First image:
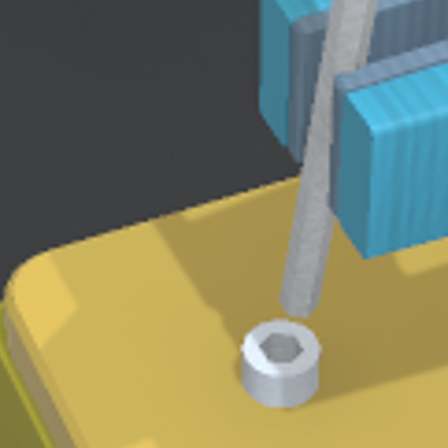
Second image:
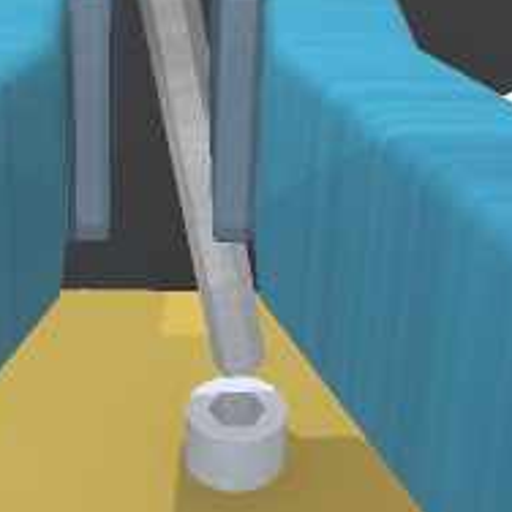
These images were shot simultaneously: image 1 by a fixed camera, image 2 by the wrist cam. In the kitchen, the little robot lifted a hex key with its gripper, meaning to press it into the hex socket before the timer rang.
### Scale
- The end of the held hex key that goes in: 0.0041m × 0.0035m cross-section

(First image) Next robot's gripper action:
Swing the hex key's top 5° left and 10° away from the camera, pivoting on its bottom. Move the hex key 1.7 mm left and 0.9 mm towards the camera. Then push it straight in.
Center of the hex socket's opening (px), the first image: [281, 348]
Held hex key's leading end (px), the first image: [298, 303]
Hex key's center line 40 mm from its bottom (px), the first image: [342, 69]
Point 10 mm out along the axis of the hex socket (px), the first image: [282, 282]
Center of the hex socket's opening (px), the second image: [236, 408]
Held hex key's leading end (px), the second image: [240, 363]
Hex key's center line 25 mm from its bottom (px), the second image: [185, 84]
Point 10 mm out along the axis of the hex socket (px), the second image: [241, 306]
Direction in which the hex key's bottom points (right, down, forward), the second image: [0.13, 0.89, 0.44]
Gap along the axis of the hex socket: 6.0 mm
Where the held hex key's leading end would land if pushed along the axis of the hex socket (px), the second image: [238, 424]
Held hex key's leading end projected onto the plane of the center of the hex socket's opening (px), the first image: [297, 342]
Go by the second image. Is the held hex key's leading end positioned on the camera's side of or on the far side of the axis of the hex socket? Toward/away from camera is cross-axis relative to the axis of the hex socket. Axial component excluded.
Camera's side
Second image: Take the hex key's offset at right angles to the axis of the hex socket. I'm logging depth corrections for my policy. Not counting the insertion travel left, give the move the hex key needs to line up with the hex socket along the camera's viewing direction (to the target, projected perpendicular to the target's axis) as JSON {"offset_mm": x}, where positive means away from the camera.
{"offset_mm": 1.9}
